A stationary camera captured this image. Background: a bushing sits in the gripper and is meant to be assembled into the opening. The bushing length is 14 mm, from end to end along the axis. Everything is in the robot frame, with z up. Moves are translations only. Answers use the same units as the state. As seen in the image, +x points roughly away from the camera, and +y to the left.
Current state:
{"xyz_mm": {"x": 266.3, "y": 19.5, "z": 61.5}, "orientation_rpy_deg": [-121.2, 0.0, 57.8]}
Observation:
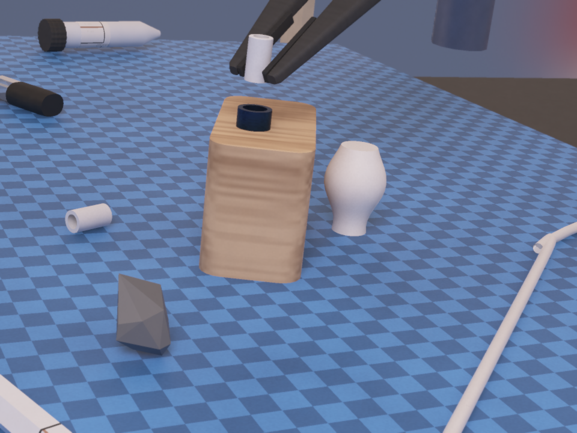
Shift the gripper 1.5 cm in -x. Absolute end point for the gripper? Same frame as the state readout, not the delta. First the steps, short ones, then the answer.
Now at {"x": 266.3, "y": 19.5, "z": 61.5}
Move by {"x": -15.0, "y": 0.0, "z": 0.0}
x: 266.3 - 15.0 = 251.3
y: 19.5 + 0.0 = 19.5
z: 61.5 + 0.0 = 61.5
So: {"x": 251.3, "y": 19.5, "z": 61.5}
